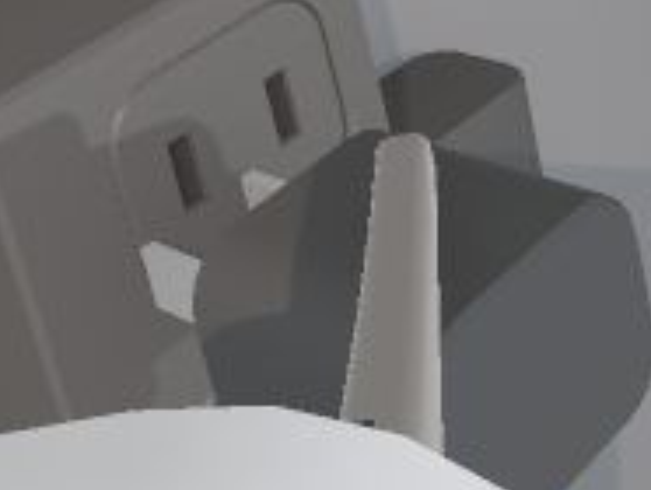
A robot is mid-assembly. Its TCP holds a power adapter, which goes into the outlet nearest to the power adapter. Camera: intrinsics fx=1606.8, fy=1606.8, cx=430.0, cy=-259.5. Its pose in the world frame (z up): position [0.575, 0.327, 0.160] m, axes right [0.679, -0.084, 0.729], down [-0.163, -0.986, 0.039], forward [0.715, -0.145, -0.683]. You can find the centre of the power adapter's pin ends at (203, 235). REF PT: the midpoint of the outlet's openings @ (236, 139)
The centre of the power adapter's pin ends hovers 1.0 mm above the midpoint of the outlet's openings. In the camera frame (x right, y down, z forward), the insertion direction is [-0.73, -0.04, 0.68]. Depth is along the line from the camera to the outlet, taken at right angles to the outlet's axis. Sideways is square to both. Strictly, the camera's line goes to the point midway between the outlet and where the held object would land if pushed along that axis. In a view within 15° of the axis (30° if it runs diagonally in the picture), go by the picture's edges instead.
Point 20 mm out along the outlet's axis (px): (380, 185)
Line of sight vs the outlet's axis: 42.8°
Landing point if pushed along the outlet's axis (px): (196, 233)
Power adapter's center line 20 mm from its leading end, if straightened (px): (347, 292)
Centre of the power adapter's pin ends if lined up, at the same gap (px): (243, 141)
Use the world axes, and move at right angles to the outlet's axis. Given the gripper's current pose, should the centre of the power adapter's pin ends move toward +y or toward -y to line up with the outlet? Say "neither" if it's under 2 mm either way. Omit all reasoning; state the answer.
+y
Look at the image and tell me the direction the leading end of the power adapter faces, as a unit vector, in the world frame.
[0.00, 0.00, -1.00]
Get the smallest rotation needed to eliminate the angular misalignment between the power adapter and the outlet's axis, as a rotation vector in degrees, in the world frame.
[0, 0, 0]
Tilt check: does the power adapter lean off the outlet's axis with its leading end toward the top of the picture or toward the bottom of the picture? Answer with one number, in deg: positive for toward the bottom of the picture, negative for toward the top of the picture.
0.0
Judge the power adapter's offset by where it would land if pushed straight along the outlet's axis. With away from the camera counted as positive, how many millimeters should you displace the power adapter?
1 mm
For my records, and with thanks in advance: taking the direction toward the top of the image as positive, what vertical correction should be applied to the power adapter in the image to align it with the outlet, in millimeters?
+10 mm
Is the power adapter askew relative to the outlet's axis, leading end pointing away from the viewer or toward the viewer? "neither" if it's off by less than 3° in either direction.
neither
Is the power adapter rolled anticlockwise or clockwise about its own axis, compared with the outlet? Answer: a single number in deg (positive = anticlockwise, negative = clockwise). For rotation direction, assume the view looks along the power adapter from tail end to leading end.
0.0
